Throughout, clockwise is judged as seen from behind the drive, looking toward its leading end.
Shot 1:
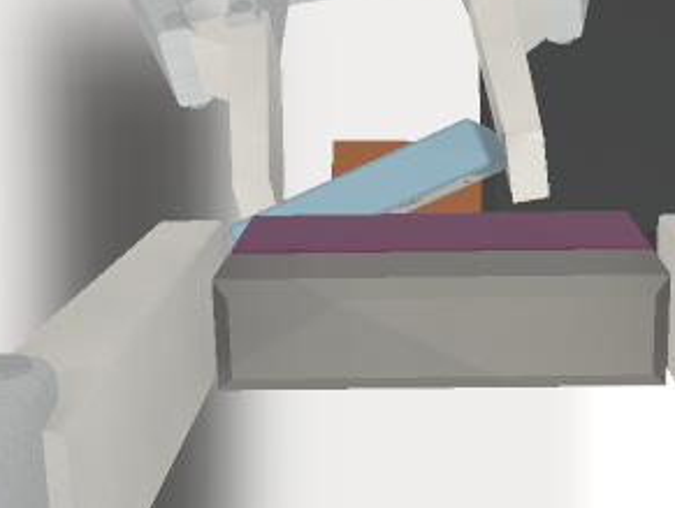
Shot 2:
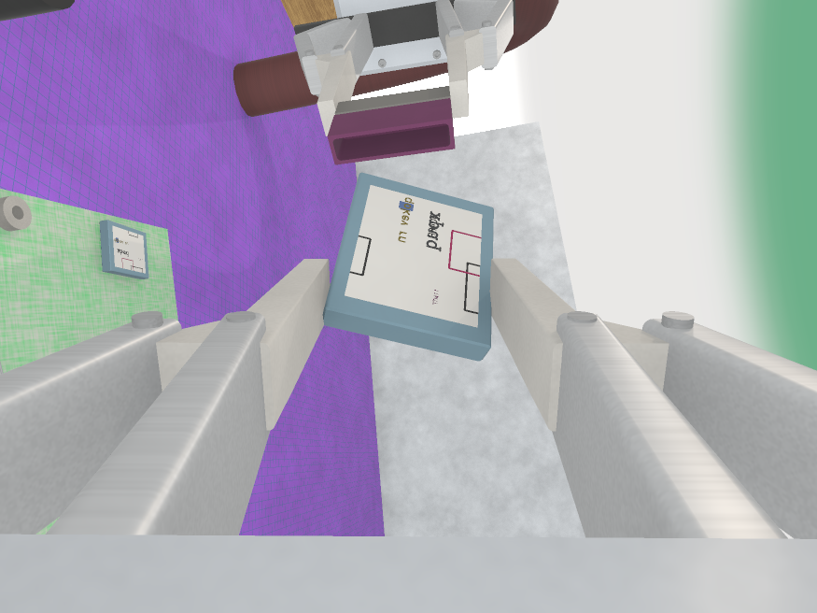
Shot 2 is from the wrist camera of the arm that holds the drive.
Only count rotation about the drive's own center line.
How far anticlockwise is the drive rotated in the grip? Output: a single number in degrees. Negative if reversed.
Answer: -14
